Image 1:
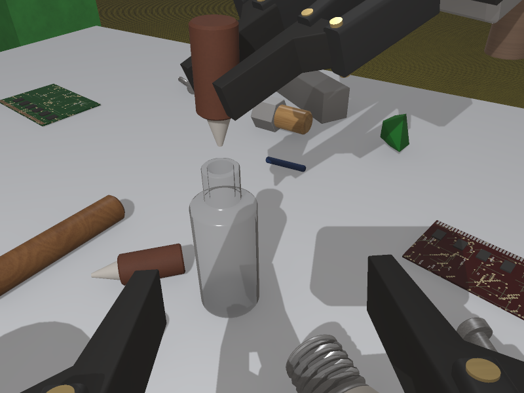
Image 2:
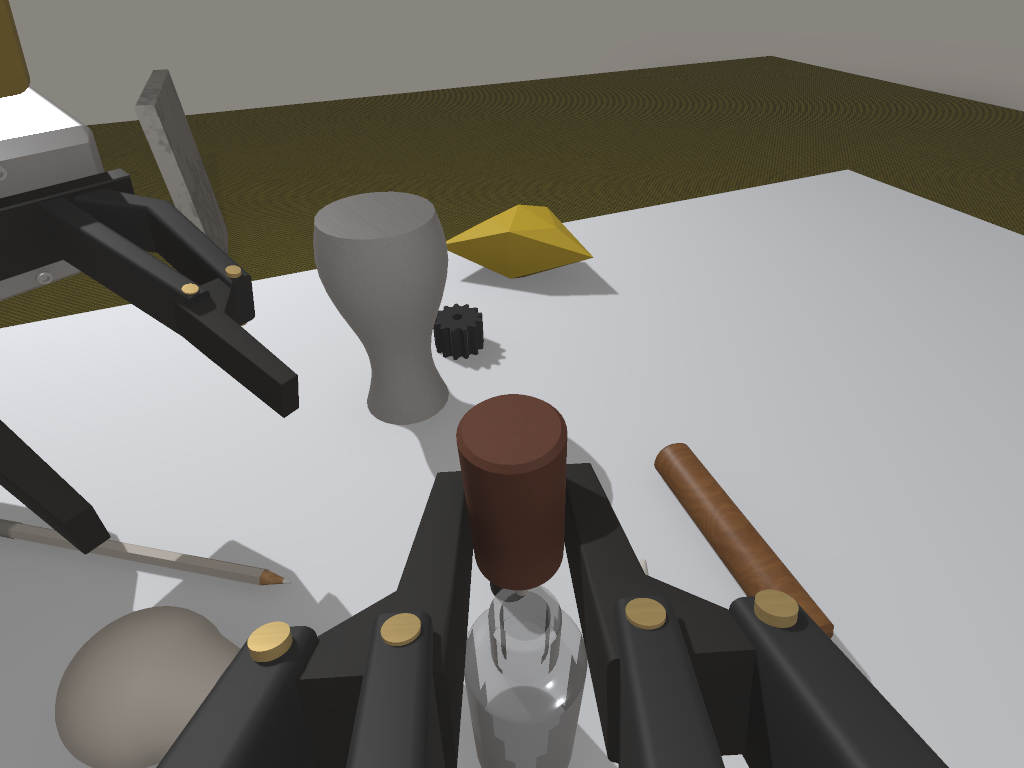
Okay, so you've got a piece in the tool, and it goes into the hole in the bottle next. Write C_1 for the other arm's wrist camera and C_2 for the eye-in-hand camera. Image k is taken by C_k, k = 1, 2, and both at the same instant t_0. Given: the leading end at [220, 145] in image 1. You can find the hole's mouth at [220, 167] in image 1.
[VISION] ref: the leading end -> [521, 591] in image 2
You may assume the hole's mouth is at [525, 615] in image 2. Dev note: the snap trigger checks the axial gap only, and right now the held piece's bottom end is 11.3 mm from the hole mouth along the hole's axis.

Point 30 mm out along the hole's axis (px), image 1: [215, 104]
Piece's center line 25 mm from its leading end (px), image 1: [217, 90]
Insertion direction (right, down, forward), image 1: [0.01, 0.81, 0.58]
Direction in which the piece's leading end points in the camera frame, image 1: [-0.01, 0.80, 0.60]
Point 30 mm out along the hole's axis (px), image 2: [525, 541]
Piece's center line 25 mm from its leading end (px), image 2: [517, 524]
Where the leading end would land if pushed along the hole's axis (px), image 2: [521, 616]
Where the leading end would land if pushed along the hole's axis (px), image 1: [221, 167]
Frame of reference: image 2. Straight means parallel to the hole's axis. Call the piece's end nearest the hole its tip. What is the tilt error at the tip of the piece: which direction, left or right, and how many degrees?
Right, 2°
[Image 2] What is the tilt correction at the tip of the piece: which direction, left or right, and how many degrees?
Left, 2°
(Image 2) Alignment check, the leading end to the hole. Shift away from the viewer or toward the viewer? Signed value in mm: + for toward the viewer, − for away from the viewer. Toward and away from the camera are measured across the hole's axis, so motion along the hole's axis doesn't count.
-0.3
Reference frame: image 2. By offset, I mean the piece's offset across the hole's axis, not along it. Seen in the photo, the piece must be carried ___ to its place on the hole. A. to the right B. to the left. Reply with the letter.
A
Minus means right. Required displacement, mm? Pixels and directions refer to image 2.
-0.8 mm
